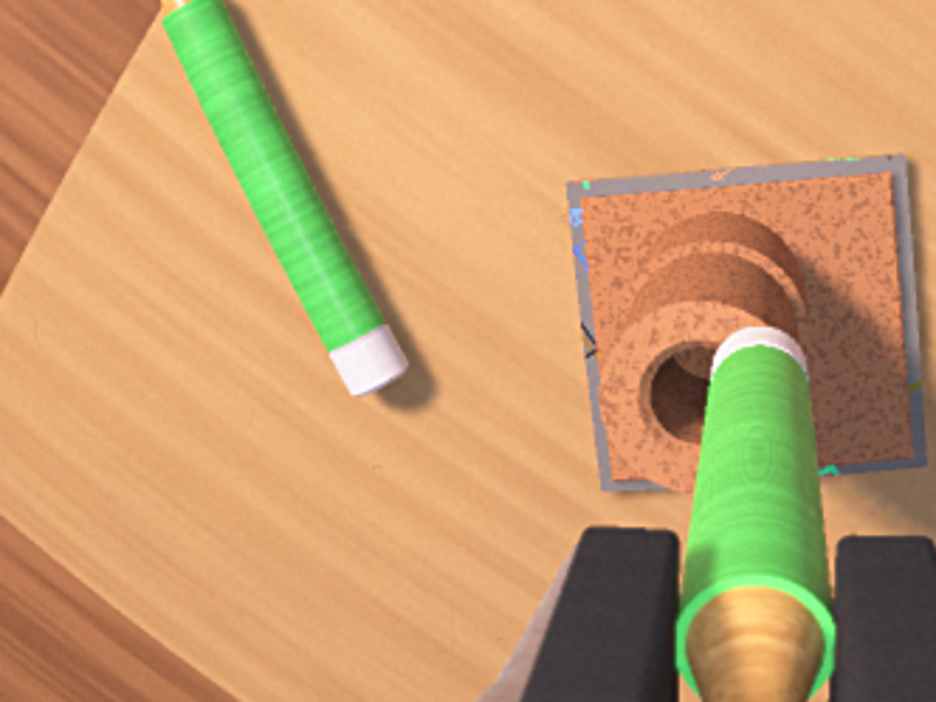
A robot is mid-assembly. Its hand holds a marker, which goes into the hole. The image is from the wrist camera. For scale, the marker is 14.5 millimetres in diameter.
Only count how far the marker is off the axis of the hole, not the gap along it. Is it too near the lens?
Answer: Yes

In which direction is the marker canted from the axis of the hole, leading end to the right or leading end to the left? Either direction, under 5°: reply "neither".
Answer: neither

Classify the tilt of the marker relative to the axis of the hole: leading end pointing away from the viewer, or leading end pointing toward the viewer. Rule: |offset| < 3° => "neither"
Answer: neither

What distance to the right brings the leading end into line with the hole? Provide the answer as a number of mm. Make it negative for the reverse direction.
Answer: -9

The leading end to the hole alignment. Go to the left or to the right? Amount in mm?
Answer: 9 mm left
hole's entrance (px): (700, 399)
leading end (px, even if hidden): (760, 370)
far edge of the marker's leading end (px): (755, 408)
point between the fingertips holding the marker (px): (755, 633)
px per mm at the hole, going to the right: 6.5
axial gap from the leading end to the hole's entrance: 1 mm
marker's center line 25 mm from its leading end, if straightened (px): (757, 420)
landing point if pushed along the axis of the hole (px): (760, 368)
